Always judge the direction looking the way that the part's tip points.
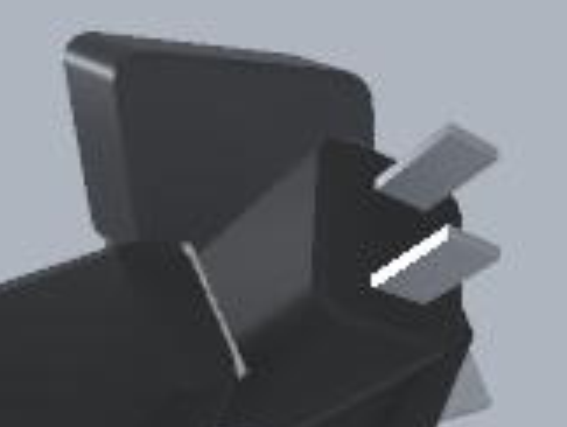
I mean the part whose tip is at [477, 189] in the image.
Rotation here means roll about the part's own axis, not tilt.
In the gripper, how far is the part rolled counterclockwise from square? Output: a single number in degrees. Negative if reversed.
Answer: 25

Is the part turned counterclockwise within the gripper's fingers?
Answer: yes
